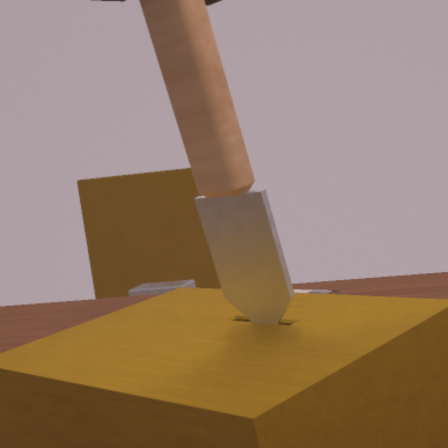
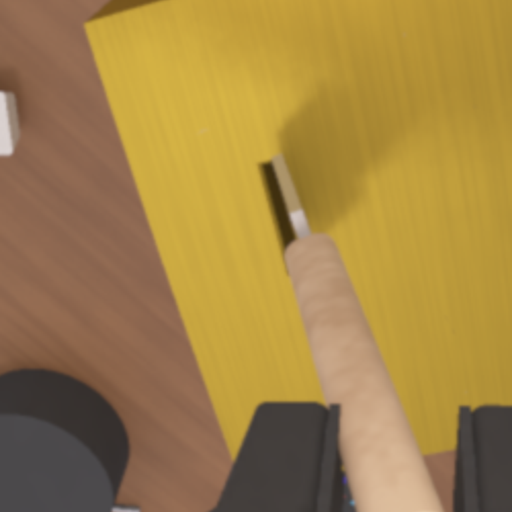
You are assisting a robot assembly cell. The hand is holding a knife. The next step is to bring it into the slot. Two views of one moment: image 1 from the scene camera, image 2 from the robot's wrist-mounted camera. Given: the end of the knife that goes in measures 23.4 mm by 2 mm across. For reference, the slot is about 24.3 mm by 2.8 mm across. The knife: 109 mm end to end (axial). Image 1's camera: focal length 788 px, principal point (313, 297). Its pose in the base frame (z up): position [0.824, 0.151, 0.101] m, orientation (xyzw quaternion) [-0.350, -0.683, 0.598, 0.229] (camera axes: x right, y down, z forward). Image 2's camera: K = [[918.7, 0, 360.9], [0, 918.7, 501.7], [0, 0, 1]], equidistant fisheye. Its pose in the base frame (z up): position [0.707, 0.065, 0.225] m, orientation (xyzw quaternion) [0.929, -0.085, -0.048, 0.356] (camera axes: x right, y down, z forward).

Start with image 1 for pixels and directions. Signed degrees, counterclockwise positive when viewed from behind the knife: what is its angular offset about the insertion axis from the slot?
+5
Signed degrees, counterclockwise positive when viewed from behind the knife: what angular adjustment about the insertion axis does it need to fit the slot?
-5
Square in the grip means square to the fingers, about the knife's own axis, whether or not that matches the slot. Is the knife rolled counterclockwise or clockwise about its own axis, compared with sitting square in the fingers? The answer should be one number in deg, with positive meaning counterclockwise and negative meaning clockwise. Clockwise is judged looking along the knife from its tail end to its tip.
16
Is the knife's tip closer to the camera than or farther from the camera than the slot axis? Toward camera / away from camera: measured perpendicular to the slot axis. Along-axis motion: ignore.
closer
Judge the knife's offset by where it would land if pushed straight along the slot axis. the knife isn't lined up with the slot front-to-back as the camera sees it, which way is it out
forward, toward the camera
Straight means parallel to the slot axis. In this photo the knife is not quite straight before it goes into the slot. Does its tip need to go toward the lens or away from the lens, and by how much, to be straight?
Toward the lens, 5°
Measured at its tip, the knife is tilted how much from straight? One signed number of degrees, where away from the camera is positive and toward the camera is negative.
+5°
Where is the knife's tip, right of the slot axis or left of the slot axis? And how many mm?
right, 1 mm
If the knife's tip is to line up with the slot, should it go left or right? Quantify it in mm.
left, 1 mm
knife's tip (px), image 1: (266, 323)
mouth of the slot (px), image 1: (261, 320)
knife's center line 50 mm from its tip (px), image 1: (214, 146)
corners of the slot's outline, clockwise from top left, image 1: (228, 319), (235, 316), (296, 321), (289, 324)
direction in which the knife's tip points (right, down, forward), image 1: [0.25, 0.91, 0.33]
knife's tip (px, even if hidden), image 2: (291, 195)
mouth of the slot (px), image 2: (283, 219)
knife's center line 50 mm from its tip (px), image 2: (331, 310)
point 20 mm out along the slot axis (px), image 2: (281, 262)
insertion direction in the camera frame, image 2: [-0.06, -0.66, 0.75]
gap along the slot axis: 0 mm
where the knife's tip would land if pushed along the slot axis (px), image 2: (291, 194)
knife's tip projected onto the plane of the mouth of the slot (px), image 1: (266, 324)
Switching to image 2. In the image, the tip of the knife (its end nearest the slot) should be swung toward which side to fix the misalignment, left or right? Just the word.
right
